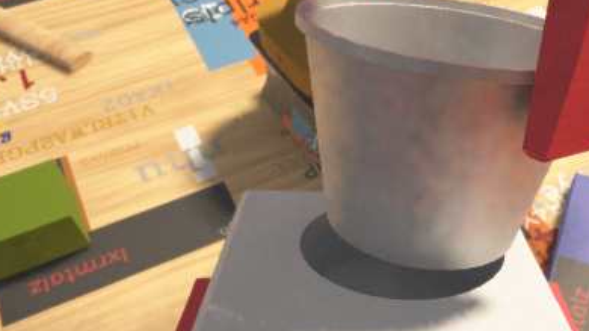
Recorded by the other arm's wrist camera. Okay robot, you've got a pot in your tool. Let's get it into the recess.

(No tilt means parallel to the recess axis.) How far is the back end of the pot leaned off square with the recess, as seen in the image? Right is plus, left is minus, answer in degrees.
4°

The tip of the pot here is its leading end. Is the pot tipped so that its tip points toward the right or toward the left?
Its tip points toward the left.

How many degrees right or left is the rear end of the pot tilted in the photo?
4° right.

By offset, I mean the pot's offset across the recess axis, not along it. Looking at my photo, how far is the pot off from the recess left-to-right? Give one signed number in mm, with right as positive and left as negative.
+3.5 mm

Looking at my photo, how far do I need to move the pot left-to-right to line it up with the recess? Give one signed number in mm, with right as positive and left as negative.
-3.5 mm

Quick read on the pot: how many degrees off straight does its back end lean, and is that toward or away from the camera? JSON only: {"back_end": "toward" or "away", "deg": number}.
{"back_end": "toward", "deg": 2}

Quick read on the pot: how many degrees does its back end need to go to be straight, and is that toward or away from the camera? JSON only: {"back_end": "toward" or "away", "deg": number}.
{"back_end": "away", "deg": 2}

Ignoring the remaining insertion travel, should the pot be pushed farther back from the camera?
No.

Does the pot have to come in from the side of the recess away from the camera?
Yes

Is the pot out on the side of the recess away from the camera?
Yes
